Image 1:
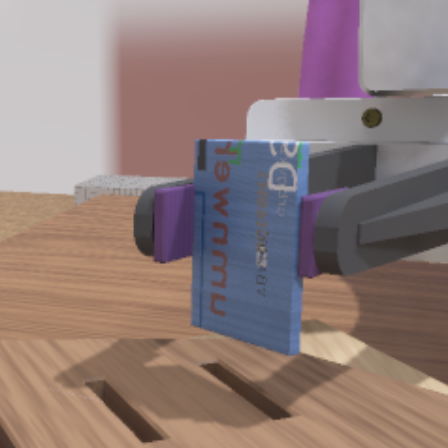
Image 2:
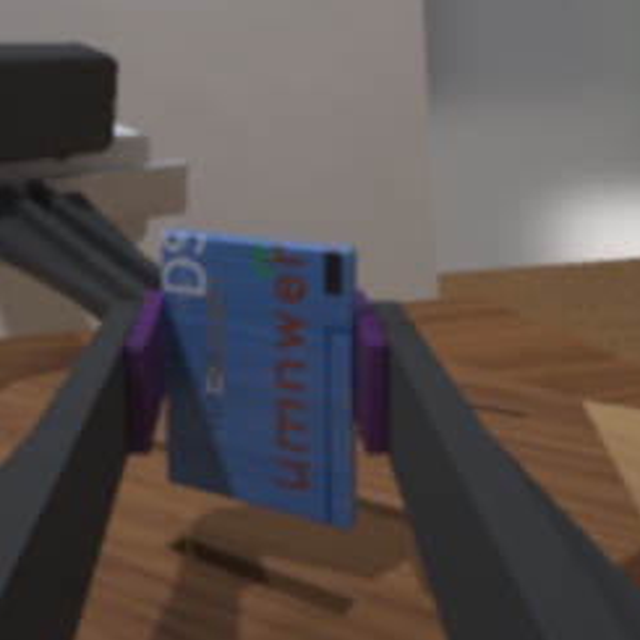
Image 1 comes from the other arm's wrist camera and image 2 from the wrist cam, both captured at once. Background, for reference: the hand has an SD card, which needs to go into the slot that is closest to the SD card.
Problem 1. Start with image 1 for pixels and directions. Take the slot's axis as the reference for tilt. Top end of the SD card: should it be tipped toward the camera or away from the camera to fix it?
toward

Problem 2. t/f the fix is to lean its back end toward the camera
true
